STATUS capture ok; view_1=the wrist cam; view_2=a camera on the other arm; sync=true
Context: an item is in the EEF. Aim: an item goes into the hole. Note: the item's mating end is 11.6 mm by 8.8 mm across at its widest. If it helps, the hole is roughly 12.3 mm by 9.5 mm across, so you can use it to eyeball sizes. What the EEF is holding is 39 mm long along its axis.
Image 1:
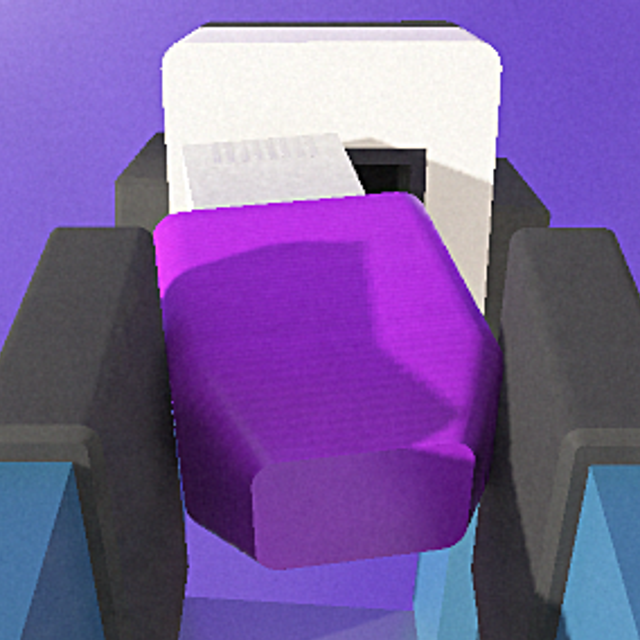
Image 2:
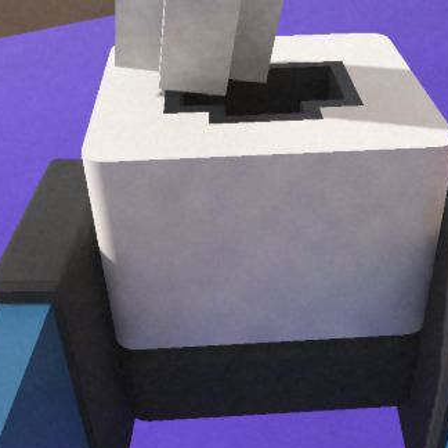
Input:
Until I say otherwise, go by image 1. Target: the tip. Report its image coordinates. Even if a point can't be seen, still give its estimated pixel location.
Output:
(261, 179)
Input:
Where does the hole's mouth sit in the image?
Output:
(330, 212)
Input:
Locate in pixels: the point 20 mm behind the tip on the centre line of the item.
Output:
(303, 317)
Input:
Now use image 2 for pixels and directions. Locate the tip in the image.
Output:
(190, 53)
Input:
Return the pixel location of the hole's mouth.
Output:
(259, 85)
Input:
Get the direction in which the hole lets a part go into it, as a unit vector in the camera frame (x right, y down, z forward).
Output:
[0.02, 0.77, 0.63]
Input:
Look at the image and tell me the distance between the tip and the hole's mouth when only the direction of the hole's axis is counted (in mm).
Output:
1.8 mm
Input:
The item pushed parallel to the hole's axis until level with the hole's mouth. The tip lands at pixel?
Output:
(192, 75)
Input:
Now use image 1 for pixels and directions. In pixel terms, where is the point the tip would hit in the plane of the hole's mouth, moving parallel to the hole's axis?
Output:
(262, 175)
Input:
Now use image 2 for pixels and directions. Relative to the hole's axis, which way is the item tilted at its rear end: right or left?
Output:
Right
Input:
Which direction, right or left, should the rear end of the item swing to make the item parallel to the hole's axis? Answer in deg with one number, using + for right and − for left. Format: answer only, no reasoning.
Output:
-10
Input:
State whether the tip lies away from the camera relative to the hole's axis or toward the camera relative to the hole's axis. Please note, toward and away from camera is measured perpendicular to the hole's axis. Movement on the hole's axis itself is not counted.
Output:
Away
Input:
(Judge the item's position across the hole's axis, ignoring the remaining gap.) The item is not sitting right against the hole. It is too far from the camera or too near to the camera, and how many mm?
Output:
Too far from the camera, by 2.7 mm.
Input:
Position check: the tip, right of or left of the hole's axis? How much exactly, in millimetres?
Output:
Left, 5.3 mm
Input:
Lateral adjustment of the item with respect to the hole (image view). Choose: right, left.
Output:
Right
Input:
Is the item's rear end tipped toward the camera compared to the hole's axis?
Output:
Yes
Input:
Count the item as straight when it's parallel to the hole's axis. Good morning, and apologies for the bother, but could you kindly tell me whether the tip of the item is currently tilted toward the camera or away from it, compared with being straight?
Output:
Away
